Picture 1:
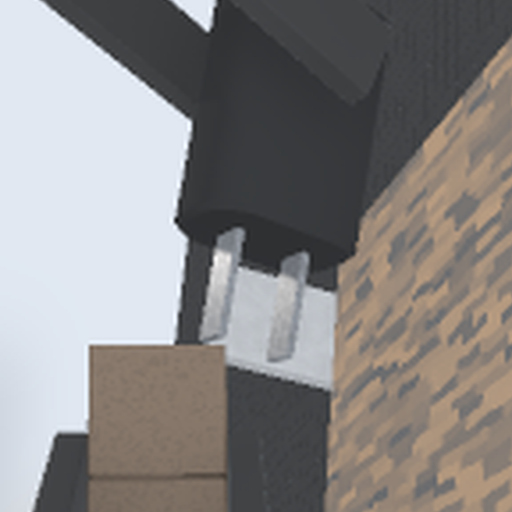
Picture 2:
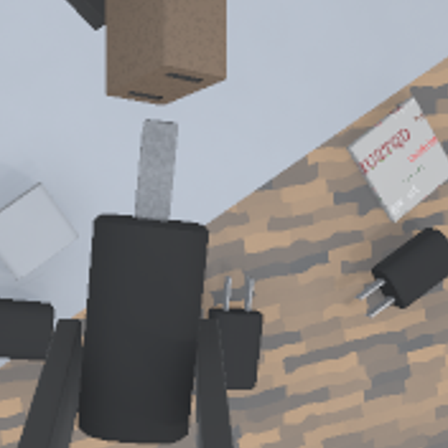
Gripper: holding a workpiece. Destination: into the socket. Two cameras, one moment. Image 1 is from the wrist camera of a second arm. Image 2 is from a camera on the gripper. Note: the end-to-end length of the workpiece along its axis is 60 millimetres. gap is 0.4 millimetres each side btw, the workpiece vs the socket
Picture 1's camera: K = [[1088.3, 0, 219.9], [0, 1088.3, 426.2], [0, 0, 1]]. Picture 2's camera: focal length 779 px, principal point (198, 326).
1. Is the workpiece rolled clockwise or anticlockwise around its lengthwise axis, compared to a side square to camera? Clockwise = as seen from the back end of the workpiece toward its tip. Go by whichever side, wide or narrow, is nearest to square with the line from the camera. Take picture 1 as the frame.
anticlockwise

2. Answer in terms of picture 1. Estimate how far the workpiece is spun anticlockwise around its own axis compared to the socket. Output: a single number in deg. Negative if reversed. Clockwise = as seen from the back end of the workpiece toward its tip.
+29

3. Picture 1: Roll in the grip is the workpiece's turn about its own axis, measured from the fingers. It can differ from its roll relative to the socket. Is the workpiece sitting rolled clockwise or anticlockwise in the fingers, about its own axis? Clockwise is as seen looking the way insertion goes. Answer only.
clockwise

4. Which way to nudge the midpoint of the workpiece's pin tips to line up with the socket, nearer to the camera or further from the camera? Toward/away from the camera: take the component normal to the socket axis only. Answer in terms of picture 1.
nearer

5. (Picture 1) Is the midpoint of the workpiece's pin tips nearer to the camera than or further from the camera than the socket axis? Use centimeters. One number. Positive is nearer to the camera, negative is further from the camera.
-0.77

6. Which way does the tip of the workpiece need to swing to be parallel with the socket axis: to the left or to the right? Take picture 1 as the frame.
right

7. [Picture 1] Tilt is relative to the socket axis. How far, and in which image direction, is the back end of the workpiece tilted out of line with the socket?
10° to the right

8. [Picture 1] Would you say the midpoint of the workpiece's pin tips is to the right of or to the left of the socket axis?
right

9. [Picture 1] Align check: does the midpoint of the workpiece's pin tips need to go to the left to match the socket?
yes
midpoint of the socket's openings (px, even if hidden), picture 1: (159, 355)
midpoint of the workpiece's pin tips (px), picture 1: (246, 350)
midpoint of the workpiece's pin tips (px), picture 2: (159, 124)
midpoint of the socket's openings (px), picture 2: (164, 87)
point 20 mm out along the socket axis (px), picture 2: (164, 202)
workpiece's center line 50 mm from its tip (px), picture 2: (136, 374)
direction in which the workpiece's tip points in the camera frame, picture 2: [0.10, -0.98, -0.15]
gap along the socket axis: 0.26 cm
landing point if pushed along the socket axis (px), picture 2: (159, 110)
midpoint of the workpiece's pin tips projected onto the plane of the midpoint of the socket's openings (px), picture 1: (246, 366)
